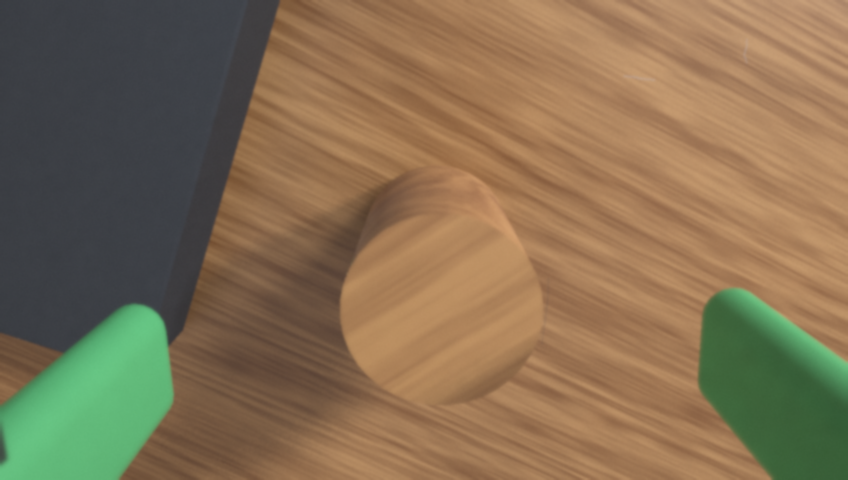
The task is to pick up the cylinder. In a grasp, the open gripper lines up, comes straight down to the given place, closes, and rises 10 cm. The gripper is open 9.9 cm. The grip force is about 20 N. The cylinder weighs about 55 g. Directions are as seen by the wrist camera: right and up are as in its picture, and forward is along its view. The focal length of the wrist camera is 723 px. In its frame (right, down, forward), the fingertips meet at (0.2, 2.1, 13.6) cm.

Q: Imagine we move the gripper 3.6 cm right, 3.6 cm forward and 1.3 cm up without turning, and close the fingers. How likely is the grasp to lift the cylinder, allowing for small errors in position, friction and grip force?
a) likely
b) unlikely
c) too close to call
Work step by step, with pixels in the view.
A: Open fingertips: (373, 281) and (790, 270)
Their height above the table: 4.3 cm
Way in: a finger hits the cylinder at (362, 349).
Answer: b

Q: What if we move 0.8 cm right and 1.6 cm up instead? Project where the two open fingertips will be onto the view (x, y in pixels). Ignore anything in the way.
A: (214, 275) and (741, 260)
